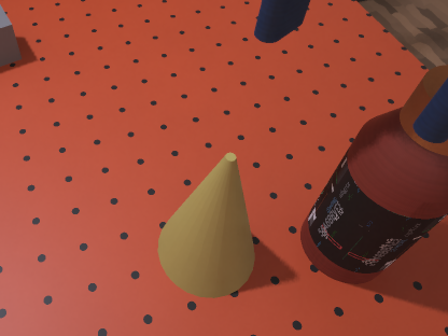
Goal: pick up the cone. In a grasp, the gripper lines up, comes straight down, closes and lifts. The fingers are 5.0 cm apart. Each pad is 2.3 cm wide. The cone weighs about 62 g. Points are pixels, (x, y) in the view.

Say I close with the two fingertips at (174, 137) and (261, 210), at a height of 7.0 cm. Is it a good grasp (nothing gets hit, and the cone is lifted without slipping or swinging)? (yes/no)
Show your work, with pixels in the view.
Way in: clear.
The fingers overlap it by 1.6 cm from their tips.
Width at the pads: 1.4 cm
Once gripped, the pads press on it about 15° from head-on.
Weight: about 62 g
Center of mass: (211, 229), 0.0 cm horizontally from the middle of where it's gripped
The pads can hold that.
Answer: yes
